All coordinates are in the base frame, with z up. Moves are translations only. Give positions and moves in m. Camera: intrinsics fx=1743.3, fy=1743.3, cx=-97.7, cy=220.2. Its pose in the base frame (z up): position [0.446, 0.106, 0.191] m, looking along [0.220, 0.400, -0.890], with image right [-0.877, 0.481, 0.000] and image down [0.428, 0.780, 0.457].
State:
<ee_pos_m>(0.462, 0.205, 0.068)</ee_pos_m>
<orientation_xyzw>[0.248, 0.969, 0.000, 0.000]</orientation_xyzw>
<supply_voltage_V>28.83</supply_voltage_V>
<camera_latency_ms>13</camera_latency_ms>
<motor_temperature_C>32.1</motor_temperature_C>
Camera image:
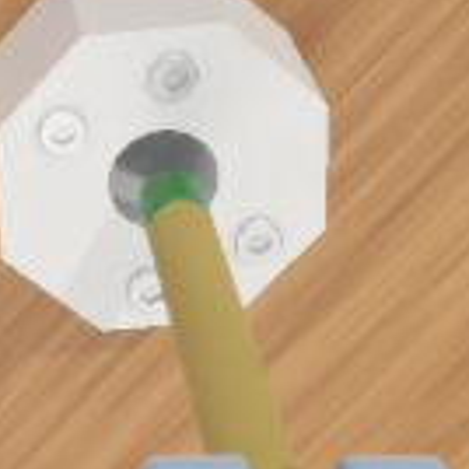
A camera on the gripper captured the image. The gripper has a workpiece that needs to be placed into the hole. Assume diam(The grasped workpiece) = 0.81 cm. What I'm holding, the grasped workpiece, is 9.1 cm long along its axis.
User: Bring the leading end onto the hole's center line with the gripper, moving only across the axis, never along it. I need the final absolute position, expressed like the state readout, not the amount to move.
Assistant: (0.462, 0.206, 0.068)
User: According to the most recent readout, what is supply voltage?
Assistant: 28.83 V
